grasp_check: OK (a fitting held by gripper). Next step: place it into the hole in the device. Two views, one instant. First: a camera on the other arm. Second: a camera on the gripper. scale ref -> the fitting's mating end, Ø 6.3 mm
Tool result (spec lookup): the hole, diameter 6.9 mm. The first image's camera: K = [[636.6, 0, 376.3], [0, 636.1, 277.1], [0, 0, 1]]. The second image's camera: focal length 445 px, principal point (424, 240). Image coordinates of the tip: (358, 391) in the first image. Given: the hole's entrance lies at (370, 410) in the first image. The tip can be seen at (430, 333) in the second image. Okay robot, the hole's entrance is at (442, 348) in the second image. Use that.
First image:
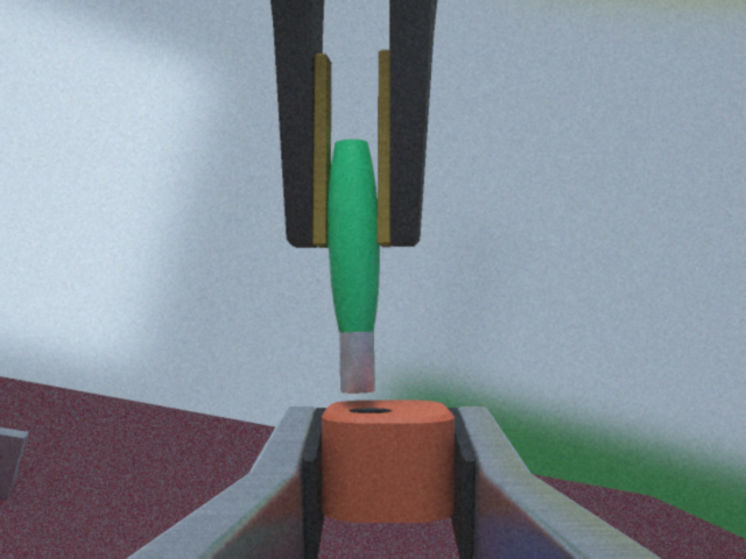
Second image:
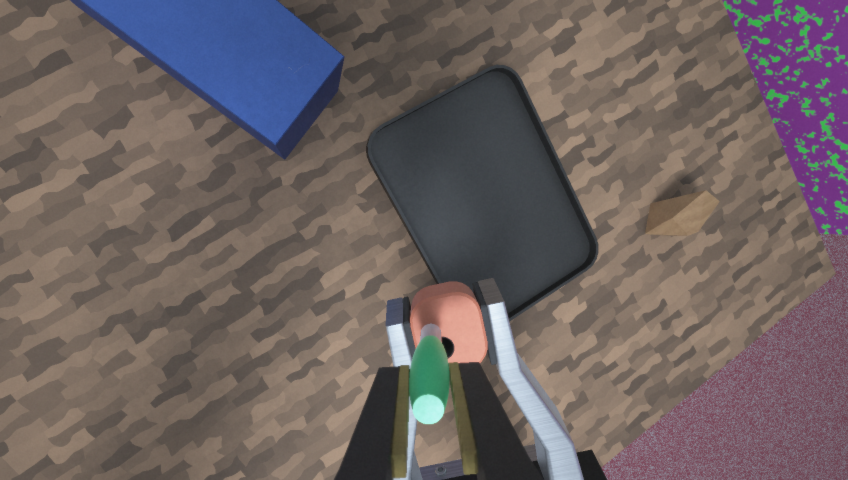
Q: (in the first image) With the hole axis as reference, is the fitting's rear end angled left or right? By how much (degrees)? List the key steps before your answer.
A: Tip at (358, 391)
30 mm back along its center line: (353, 226)
If it were straight, that would be at (358, 226)
The difference has a component of 4.7 px left
At about 5.45 px/mm, that's 4.7 / 5.45 = 0.9 mm
Its rear end leans asin(0.9 / 30) = 2° that way, so its tip points right
=> Left, 2°

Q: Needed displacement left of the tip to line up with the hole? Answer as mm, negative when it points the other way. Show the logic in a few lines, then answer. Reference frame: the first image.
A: Tip at (358, 391), hole at (370, 410)
Gap along the axis ≈ 2.5 mm
Pushed straight in, it lands at (357, 405)
Its miss has a component of 12.5 px left
Scale that way ≈ 5.73 px/mm
Offset = 12.5 / 5.73 = 2.2 mm
=> -2.2

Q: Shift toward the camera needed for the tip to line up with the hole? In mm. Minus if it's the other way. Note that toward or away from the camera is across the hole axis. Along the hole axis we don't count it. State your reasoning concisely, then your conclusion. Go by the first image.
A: The first image: tip at (358, 391), hole at (370, 410)
The second image: tip at (430, 333), hole at (442, 348)
Let g be the gap along the axis, d the offset away from the first image's camera, and s the offset to the right in the first image
s ≈ -2.2 mm
In the first image it looks 3.3 mm out along the axis: 0.99 g + 0.13 d = 3.3
In the second image it looks -4.7 mm out along the axis: 0.36 g - 0.93 d - 0.11 s = -4.7
Solving: g = 2.5 mm, d = 6.3 mm
=> 6.3
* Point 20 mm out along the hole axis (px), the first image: (370, 292)
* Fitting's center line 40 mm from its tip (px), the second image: (428, 396)
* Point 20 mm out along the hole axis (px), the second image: (445, 376)
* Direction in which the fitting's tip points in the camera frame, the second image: [0.03, -0.13, 0.99]
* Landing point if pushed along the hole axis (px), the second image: (430, 330)

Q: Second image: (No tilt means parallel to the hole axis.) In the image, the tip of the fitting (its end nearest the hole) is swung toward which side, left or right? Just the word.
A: right

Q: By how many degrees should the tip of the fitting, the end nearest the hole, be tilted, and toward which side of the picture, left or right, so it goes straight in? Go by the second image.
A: 2° to the left

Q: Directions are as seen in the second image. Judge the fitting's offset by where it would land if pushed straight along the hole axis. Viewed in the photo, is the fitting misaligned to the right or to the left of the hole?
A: Left

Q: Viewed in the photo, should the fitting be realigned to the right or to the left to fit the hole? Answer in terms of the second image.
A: Right
